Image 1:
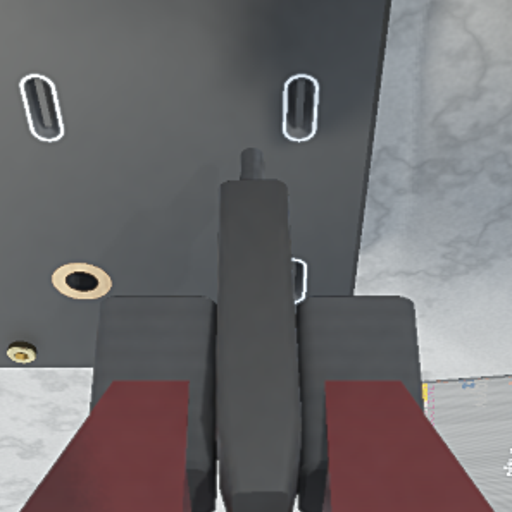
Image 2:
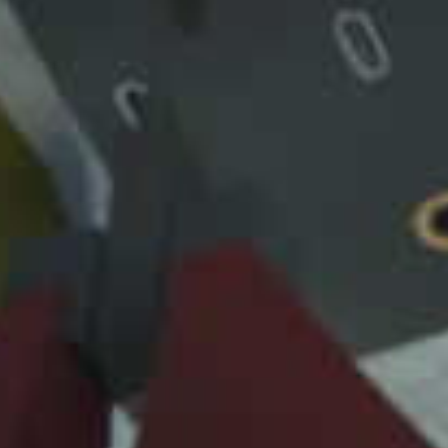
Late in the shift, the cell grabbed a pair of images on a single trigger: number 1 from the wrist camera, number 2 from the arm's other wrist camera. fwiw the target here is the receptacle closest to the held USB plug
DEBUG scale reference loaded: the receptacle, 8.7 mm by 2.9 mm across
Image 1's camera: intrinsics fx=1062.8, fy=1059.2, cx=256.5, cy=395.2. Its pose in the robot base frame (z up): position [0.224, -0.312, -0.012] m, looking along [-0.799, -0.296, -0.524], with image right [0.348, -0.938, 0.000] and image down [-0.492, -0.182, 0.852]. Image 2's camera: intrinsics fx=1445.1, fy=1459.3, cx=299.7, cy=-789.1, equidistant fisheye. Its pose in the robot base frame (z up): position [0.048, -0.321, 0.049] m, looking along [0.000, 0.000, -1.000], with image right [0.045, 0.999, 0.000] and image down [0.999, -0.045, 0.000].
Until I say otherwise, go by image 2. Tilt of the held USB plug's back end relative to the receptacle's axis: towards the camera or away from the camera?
away

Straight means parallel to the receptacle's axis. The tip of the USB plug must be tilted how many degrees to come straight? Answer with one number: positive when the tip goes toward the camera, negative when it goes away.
-8°

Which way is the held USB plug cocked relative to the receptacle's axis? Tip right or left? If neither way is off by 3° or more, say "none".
left

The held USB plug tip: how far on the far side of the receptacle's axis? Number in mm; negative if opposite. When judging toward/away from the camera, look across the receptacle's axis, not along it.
-6

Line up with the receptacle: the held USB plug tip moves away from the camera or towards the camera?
away
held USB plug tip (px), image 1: (252,178)
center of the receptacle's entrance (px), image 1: (300,108)
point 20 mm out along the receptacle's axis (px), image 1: (304,255)
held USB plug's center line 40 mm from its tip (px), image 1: (259,487)
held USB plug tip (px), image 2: (166,111)
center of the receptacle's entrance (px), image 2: (144,115)
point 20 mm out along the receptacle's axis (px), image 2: (126,218)
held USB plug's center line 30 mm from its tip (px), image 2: (156,312)
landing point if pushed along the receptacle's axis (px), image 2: (170,80)
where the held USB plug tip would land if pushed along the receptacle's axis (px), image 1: (252,133)
